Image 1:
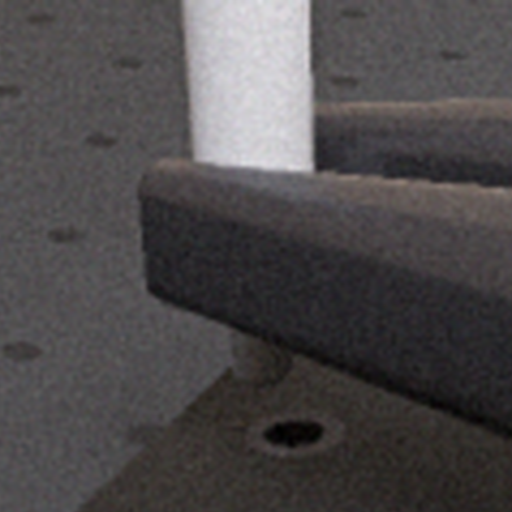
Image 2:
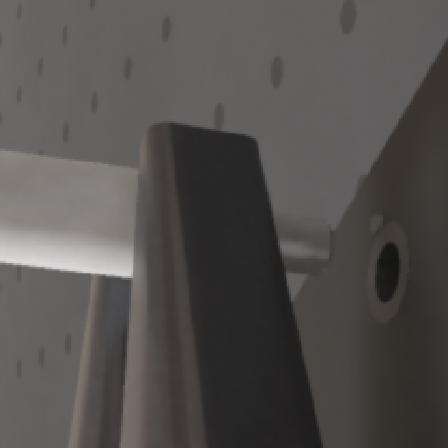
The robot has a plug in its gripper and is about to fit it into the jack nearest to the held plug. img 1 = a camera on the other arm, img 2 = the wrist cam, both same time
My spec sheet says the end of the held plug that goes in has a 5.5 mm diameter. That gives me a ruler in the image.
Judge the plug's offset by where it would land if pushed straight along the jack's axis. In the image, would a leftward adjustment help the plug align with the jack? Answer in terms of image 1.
No

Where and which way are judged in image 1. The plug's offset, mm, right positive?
-2.7 mm
